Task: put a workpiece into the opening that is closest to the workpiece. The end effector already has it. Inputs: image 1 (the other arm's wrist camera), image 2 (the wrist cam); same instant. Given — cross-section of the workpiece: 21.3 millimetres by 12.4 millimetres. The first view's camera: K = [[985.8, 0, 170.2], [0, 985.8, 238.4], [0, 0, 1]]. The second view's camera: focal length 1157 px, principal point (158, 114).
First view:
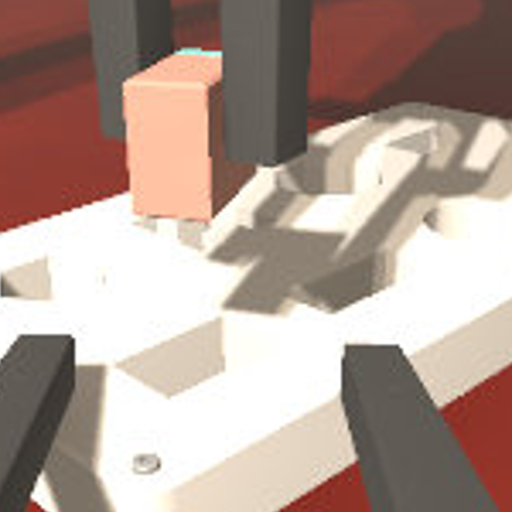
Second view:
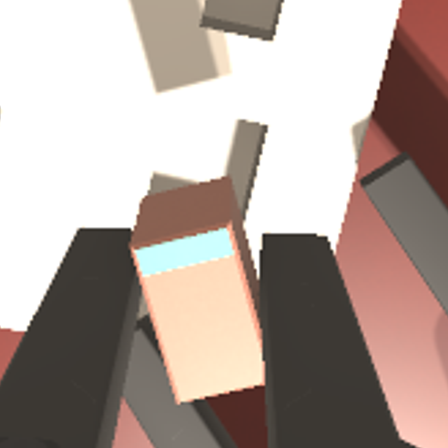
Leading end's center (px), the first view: (197, 196)
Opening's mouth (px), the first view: (200, 355)
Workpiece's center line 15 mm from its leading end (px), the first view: (193, 100)
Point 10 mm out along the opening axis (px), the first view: (198, 300)
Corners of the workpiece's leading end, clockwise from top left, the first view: (137, 215), (187, 172), (252, 178), (209, 223)
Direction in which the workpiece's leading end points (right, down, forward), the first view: [0.05, 0.92, 0.38]
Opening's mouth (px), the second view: (200, 188)
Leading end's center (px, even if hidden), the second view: (206, 256)
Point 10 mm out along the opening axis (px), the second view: (199, 207)
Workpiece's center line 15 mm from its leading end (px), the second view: (203, 299)
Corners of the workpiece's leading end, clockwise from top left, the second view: (146, 198), (227, 178), (264, 313), (186, 331)
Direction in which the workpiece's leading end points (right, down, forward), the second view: [0.06, -0.24, 0.97]
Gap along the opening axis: 28.6 mm
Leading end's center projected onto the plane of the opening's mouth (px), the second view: (209, 193)
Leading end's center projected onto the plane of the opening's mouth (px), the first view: (204, 359)
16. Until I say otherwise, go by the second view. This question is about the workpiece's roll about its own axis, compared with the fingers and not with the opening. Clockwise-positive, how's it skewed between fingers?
-16.2°
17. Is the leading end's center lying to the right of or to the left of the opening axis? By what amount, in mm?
Right, 1.5 mm
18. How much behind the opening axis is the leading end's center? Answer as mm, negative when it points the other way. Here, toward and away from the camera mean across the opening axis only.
0.8
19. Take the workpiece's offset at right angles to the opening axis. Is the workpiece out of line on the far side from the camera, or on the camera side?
On the far side from the camera, 0.8 mm.
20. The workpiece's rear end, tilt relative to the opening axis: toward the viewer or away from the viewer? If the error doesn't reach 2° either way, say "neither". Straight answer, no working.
neither
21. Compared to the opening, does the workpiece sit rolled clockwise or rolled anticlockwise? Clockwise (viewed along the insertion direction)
Anticlockwise
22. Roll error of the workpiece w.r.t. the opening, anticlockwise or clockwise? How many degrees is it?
Anticlockwise, 27.6°
